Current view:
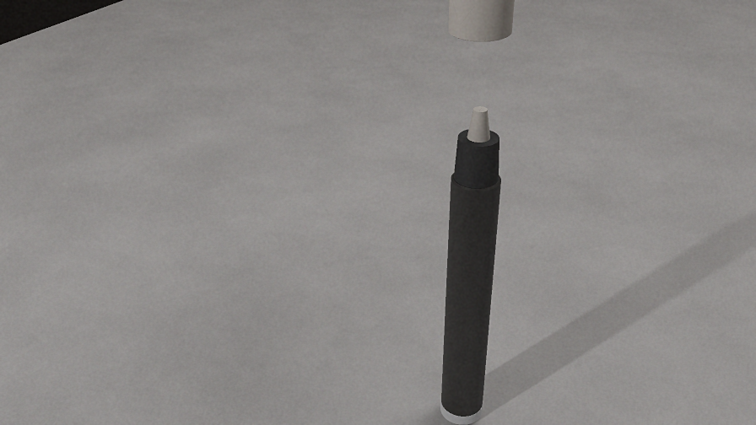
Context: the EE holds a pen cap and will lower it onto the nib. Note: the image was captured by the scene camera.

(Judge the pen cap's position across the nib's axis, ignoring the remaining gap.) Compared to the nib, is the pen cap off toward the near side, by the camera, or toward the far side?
Toward the near side, 2.2 mm.
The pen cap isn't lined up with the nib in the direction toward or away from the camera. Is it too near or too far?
Too near
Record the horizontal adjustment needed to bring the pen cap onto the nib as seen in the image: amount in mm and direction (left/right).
1.6 mm right
